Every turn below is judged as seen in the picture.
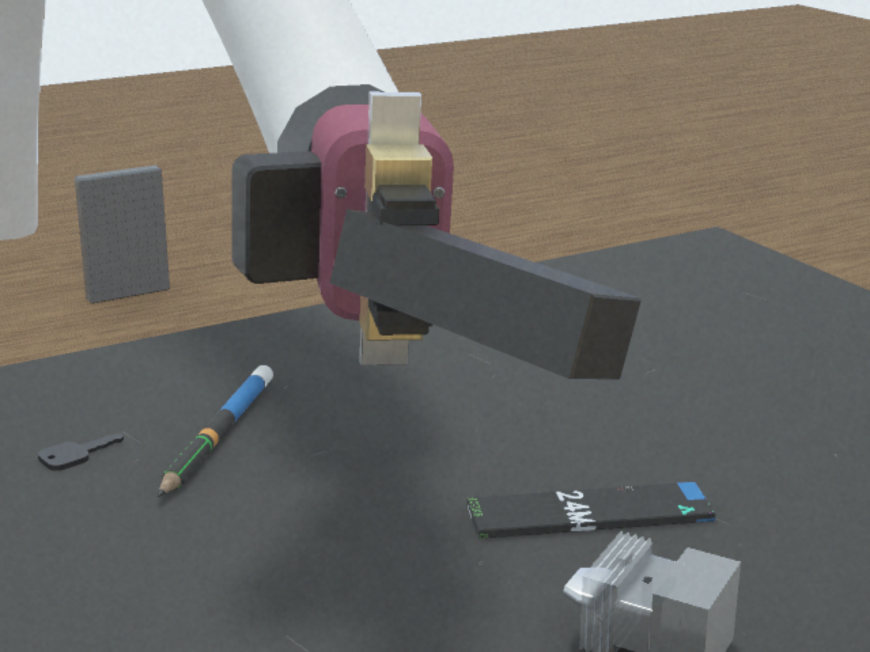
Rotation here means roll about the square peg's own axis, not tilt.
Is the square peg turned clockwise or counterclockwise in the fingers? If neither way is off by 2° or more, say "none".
clockwise

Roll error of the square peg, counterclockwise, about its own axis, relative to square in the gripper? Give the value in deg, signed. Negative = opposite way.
-15.3
